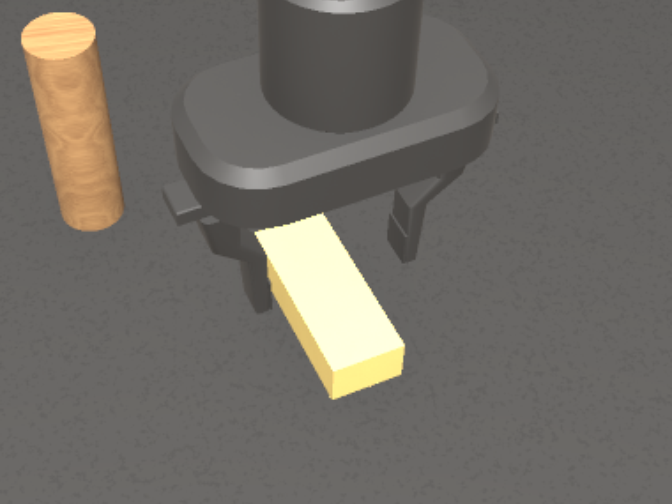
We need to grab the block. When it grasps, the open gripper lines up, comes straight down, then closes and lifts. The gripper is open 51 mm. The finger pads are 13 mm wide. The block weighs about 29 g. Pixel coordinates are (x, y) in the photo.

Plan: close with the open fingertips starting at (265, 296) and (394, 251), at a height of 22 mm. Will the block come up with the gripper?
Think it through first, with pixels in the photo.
Way in: clear.
Between the pads: nothing. They close 4 mm short of it.
Answer: No.
